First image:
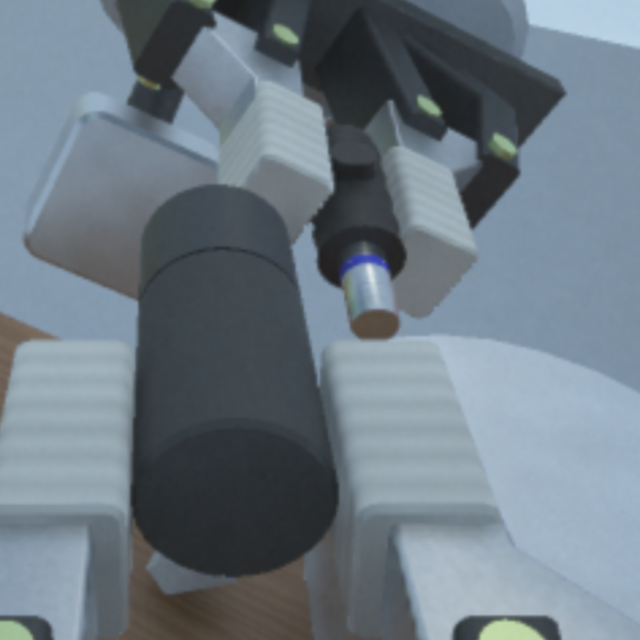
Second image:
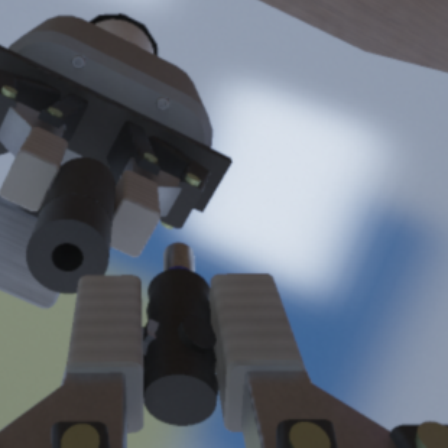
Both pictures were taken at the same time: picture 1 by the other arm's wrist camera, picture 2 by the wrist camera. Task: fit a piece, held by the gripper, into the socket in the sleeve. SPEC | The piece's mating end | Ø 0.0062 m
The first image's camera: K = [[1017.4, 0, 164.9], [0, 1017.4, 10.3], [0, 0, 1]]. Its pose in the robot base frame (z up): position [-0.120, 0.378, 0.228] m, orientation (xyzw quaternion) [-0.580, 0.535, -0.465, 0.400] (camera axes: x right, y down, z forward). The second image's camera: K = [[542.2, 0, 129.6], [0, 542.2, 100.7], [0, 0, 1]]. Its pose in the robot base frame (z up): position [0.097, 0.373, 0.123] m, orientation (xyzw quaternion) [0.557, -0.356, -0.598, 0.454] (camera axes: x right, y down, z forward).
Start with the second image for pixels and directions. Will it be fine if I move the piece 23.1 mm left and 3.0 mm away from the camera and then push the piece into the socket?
Not yet. Swing the piece's rear end 3 degrees right and 9 degrees towards the camera, pivoting on its leading end. Then make that move, and slide it straight in.
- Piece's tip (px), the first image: [375, 325]
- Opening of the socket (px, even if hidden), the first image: [215, 249]
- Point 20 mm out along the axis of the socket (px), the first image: [208, 163]
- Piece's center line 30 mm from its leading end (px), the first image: [341, 168]
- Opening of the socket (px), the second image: [67, 257]
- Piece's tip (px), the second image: [178, 253]
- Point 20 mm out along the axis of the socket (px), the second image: [53, 318]
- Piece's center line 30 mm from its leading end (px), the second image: [179, 380]
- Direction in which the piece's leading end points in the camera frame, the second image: [0.08, -0.39, 0.92]
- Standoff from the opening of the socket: 1.4 mm
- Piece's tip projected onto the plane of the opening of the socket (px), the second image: [178, 250]
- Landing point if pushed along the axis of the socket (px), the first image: [377, 333]
